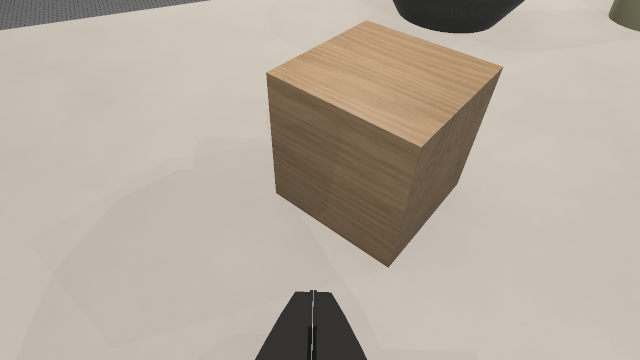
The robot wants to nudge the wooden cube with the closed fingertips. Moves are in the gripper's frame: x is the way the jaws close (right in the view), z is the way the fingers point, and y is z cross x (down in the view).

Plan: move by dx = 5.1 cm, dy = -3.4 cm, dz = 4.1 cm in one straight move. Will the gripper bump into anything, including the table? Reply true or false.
true

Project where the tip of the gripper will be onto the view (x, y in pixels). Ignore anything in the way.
[436, 193]

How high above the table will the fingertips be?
1.2 cm

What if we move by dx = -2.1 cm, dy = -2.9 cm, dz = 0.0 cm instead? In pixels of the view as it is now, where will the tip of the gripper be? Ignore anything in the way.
[249, 227]

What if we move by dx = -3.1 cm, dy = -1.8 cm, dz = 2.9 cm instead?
[237, 234]

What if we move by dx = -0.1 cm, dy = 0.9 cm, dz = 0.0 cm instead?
[307, 338]

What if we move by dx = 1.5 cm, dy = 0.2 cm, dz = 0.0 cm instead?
[357, 321]
